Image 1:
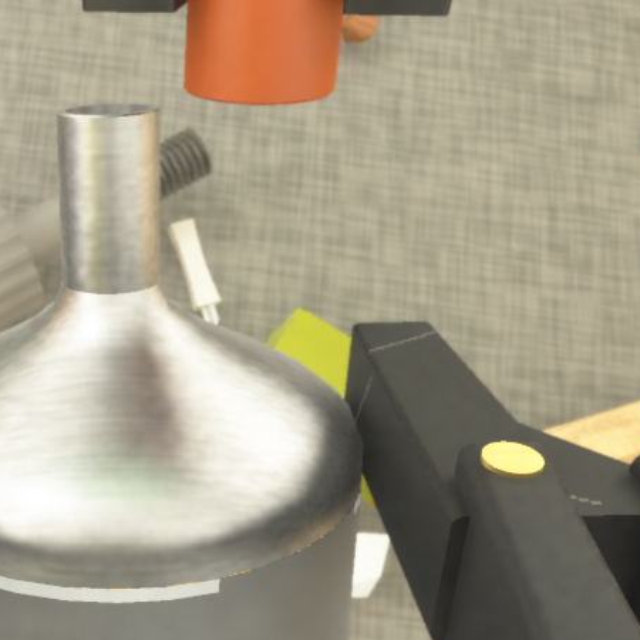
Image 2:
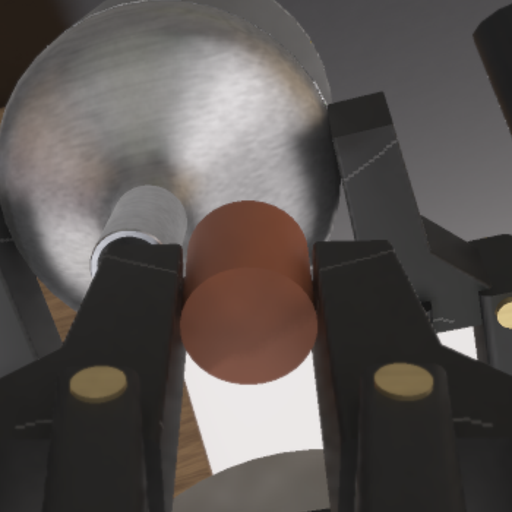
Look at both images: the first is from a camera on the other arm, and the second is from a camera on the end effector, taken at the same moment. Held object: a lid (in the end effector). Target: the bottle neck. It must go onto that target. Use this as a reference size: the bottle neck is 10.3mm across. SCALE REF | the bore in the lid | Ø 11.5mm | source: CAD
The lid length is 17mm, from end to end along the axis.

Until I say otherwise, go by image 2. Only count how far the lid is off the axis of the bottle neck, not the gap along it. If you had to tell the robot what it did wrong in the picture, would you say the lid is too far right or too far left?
I'd say it's too far right.
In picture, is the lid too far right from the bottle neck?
Yes
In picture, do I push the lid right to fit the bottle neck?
No
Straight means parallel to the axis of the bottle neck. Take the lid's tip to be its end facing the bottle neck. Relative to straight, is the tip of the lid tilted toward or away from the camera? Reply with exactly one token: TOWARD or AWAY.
TOWARD
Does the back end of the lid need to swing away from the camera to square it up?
No
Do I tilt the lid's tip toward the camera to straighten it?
No.
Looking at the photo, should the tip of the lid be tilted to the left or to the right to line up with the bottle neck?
To the right.
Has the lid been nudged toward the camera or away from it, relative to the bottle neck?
Toward it
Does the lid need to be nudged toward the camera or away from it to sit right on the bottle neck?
Away from it
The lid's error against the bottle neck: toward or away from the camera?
Toward
